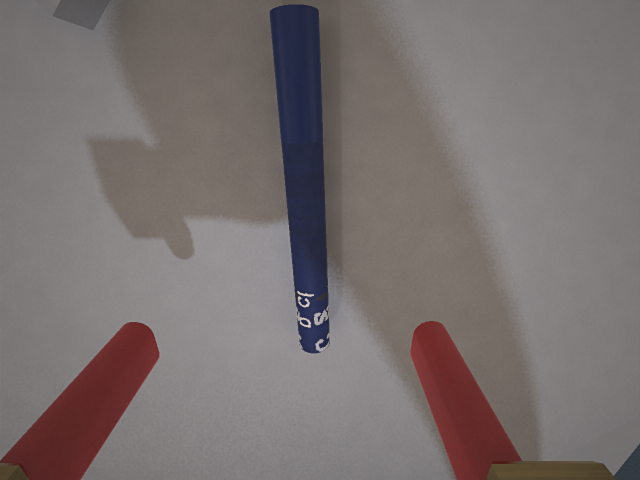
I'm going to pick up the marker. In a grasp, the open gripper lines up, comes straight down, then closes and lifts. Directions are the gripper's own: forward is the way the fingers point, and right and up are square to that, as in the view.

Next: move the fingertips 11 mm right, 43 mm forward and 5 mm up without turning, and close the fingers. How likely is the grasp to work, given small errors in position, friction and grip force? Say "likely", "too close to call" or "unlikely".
likely

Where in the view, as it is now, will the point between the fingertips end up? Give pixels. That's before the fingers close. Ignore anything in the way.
(317, 266)

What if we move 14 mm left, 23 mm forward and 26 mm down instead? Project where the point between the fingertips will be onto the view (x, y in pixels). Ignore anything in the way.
(261, 347)

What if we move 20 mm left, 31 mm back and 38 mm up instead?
(148, 305)

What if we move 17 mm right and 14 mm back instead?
(337, 375)

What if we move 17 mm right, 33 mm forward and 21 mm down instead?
(330, 324)

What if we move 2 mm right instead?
(290, 341)

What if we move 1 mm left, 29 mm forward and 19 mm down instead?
(291, 328)

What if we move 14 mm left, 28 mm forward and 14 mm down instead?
(260, 320)
